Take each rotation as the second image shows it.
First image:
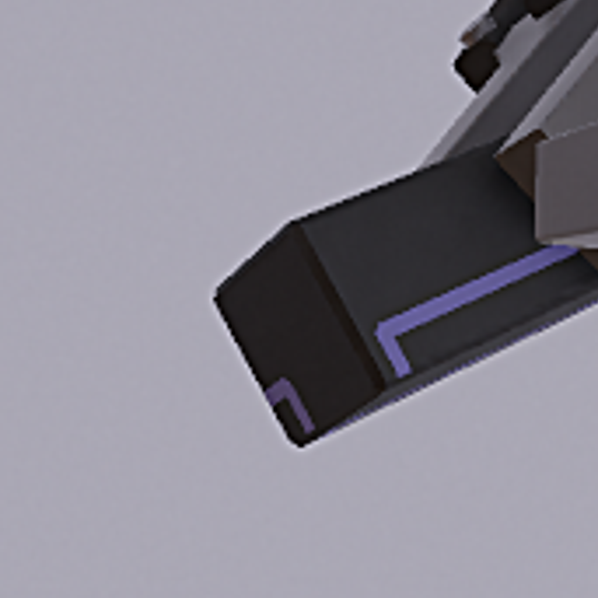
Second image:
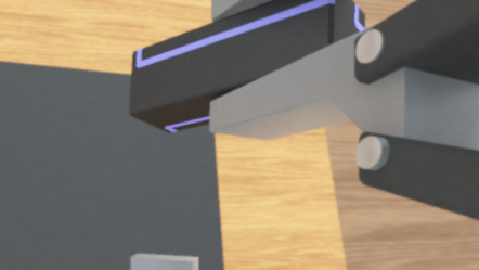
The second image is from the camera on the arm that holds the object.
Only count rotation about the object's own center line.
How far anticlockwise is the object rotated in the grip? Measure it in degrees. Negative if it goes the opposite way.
-5
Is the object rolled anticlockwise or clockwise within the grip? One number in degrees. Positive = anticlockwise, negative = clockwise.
-5
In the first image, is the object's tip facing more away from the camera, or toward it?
Toward
